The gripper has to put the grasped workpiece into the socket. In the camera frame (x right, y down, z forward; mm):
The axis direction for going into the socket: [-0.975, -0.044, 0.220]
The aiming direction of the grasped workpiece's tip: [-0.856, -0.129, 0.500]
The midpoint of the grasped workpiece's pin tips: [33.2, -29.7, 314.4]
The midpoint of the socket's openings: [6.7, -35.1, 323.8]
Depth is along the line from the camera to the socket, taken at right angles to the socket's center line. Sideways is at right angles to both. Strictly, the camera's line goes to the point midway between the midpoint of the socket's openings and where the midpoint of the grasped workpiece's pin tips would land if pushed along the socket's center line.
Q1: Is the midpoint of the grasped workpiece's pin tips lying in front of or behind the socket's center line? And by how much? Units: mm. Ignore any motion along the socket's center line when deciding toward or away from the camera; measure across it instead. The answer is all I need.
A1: In front, 4 mm
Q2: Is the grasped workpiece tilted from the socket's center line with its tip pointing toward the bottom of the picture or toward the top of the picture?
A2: Up
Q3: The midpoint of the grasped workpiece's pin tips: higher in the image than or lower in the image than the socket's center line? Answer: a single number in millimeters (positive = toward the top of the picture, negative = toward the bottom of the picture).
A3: -4
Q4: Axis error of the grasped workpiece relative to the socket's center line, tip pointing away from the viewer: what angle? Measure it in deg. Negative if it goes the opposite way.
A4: 18
